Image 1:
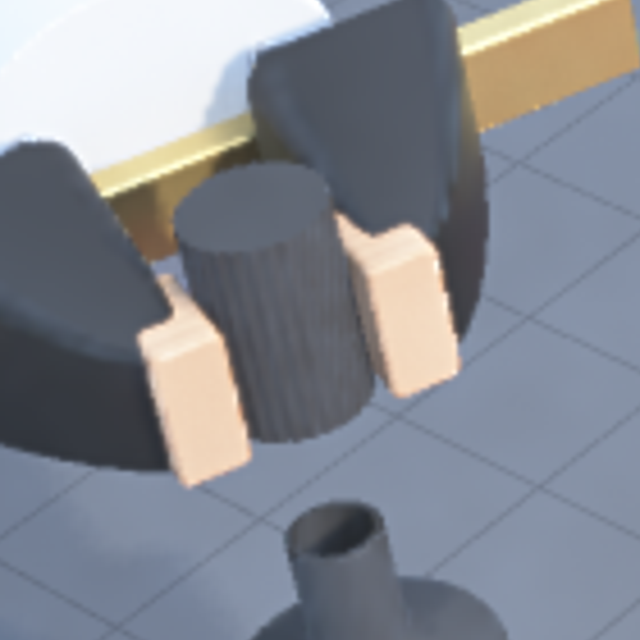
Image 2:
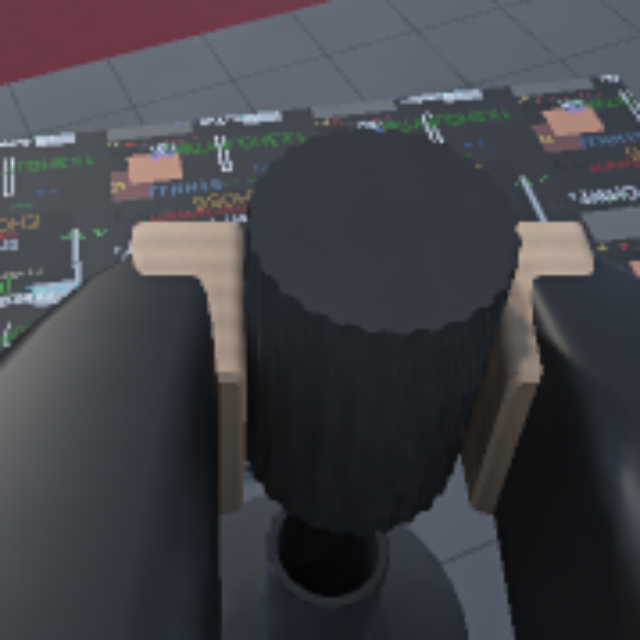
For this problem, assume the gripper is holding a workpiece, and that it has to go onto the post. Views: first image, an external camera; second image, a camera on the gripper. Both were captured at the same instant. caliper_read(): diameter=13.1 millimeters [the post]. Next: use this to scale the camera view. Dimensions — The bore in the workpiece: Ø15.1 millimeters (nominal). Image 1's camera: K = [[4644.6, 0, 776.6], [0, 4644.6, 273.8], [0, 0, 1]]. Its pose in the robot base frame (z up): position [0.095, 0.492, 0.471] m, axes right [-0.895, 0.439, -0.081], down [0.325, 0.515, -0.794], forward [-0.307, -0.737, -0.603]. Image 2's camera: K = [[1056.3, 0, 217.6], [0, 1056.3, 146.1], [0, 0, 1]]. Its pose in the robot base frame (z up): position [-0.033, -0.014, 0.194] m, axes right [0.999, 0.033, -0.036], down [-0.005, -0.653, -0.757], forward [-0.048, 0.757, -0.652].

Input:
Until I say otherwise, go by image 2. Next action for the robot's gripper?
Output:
It's lined up and straight, so slide it straight on.
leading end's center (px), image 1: [298, 396]
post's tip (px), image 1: [333, 530]
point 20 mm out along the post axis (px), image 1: [302, 406]
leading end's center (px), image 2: [347, 431]
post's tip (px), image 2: [327, 546]
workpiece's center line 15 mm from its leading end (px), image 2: [363, 335]
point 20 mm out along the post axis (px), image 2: [343, 448]
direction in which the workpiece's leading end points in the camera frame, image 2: [0.00, 0.71, 0.70]
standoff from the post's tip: 0.022 m
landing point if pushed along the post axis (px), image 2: [329, 541]
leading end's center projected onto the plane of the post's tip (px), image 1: [333, 533]
